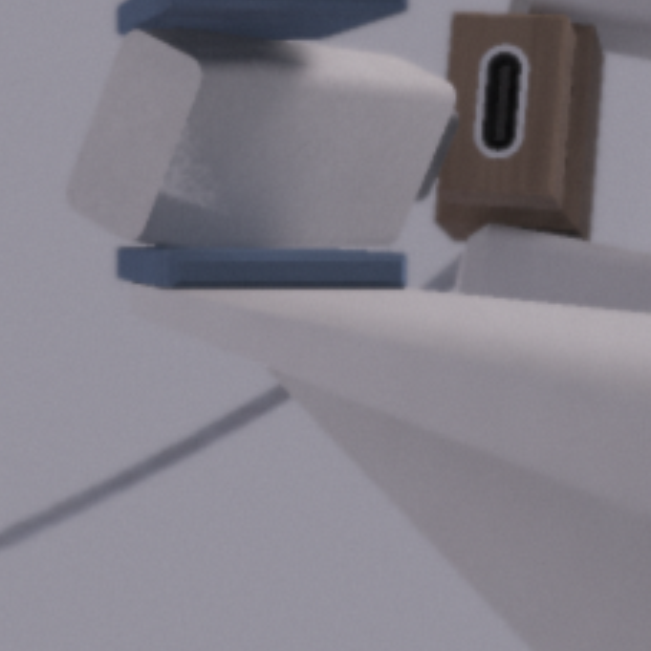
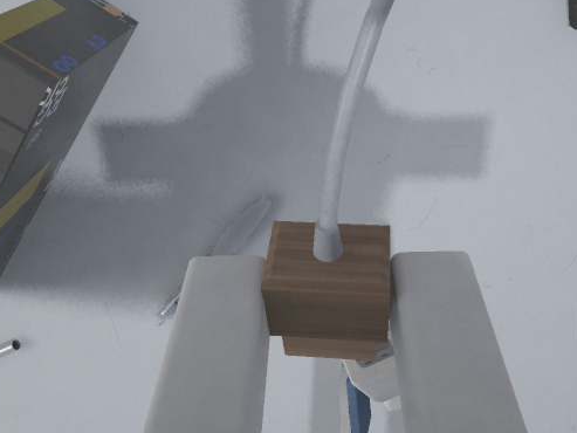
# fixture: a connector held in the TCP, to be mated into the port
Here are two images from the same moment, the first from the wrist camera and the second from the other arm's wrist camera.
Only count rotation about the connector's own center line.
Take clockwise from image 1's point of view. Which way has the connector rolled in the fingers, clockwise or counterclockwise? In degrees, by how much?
Clockwise, 25 degrees
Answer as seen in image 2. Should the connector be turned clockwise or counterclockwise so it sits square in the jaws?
Clockwise
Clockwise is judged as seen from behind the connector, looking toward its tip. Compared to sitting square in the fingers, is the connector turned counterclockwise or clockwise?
Clockwise
